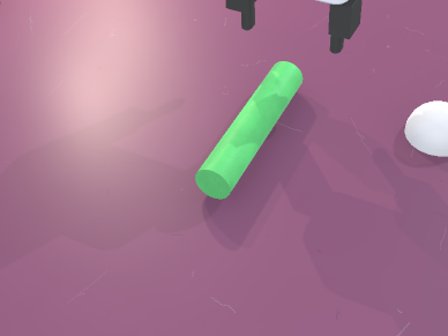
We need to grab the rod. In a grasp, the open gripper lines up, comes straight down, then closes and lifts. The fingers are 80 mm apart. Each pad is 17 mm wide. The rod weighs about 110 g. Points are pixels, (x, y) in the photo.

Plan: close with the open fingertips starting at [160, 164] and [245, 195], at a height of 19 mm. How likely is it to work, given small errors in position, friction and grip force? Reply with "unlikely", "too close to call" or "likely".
too close to call
